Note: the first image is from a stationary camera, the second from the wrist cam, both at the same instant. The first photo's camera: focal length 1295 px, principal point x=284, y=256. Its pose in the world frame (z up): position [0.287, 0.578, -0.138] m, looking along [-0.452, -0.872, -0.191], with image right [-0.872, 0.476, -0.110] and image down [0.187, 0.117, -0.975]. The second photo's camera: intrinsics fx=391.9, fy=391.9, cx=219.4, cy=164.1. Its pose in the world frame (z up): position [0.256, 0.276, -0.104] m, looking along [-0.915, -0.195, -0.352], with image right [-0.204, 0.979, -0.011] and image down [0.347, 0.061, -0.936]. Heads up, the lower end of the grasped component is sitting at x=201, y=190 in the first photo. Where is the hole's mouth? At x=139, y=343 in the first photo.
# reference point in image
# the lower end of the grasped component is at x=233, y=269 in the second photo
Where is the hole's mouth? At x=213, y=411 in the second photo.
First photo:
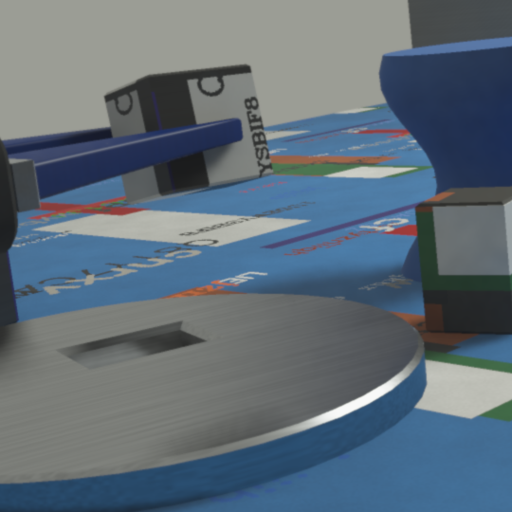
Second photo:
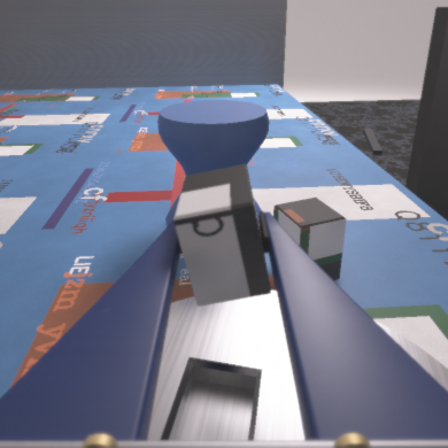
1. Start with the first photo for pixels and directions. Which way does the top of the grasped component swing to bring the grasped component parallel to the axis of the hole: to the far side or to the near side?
near side
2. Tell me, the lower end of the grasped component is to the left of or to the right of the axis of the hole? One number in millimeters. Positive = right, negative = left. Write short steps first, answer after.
Bottom at x=201, y=190, hole at x=139, y=343
Gap along the axis ≈ 38.8 mm
Pushed straight in, it lands at x=218, y=327
Its miss has a component of 80.5 px right
Scale that way ≈ 3.64 px/mm
Offset = 80.5 / 3.64 = 22.1 mm
Final answer: 22.1
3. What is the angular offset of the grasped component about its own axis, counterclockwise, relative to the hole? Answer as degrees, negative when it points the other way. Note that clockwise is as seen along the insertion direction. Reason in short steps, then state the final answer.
Across its bottom, its midline runs from x=152, y=199 to x=247, y=181
Matched to the hole, that would run from x=146, y=200 to x=253, y=180
So it's rolled about 11° counterclockwise
Final answer: 11
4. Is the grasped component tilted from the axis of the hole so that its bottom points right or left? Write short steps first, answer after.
Bottom at x=201, y=190
30 mm back along its center line: x=177, y=82
If it were straight, that would be at x=187, y=80
The difference has a component of 9.4 px left
At about 3.7 px/mm, that's 9.4 / 3.7 = 2.5 mm
Its top leans asin(2.5 / 30) = 5° that way, so its bottom points right
Final answer: right
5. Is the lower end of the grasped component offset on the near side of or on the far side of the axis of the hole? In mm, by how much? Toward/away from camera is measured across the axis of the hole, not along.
6.4 mm to the far side
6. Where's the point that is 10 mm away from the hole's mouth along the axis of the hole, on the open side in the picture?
x=134, y=308
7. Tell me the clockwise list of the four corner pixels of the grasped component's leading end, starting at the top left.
x=131, y=204, x=174, y=192, x=270, y=175, x=225, y=187
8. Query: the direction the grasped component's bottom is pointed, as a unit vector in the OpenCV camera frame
[0.21, 0.98, 0.02]
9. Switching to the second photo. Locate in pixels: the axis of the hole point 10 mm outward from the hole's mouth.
x=213, y=388
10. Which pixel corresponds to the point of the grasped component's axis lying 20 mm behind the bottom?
x=221, y=218
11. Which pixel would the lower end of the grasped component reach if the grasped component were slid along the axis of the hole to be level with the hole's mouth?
x=233, y=356
